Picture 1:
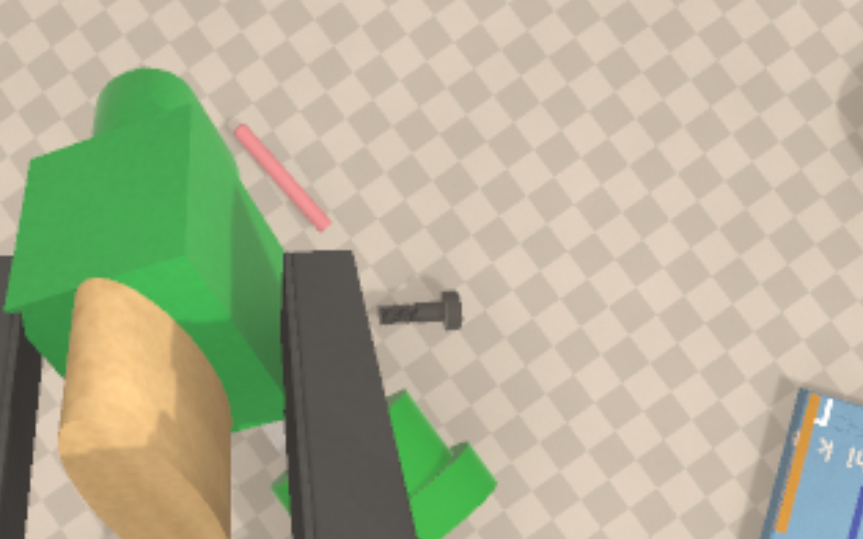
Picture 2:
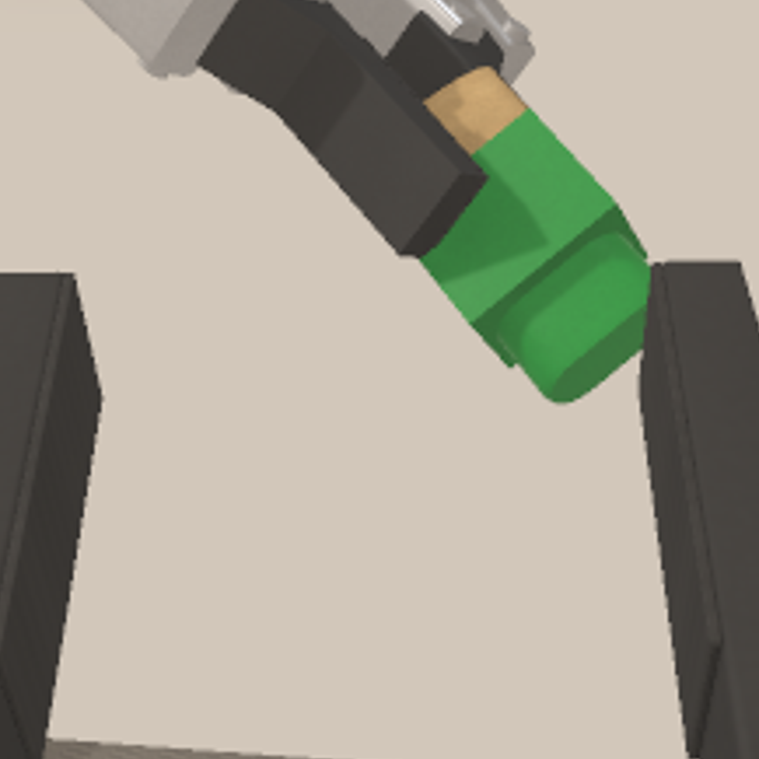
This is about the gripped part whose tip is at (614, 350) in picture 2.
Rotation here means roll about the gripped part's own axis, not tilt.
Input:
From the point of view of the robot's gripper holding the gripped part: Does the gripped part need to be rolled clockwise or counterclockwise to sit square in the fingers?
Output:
clockwise
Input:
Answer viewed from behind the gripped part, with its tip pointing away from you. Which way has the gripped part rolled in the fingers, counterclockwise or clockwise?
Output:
counterclockwise
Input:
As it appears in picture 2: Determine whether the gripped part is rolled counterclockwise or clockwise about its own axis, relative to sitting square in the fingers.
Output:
clockwise
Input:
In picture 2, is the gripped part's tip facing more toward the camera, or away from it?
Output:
toward
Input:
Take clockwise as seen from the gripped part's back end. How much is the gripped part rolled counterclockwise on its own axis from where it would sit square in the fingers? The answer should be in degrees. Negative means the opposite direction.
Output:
25
